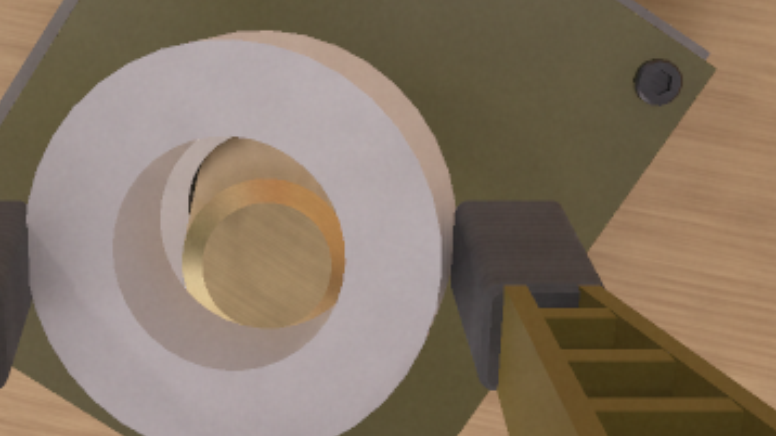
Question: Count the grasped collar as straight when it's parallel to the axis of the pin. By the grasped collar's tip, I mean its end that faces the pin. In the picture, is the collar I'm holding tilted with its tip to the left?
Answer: No

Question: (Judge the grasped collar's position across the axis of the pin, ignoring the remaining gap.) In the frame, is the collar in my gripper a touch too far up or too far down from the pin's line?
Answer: up

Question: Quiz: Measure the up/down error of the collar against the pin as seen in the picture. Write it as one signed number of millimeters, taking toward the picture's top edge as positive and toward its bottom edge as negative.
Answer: +7.6 mm

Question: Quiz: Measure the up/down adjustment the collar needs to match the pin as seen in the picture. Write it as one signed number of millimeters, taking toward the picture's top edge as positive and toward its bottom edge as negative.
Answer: -7.6 mm
